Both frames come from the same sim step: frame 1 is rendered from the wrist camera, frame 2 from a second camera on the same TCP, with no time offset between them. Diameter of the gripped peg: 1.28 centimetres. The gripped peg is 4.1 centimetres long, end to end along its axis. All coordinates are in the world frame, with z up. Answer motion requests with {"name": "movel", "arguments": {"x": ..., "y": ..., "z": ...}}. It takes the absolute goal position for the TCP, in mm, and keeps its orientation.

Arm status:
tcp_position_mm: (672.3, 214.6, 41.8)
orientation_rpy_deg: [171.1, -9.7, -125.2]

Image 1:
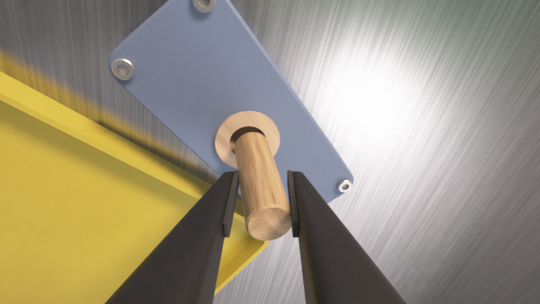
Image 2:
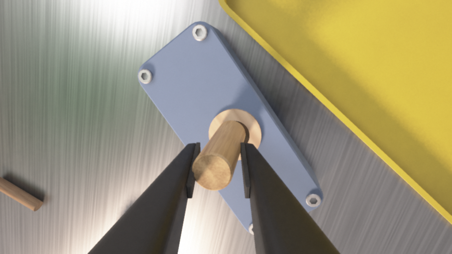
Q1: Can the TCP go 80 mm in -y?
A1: {"name": "movel", "arguments": {"x": 672.3, "y": 134.6, "z": 41.8}}
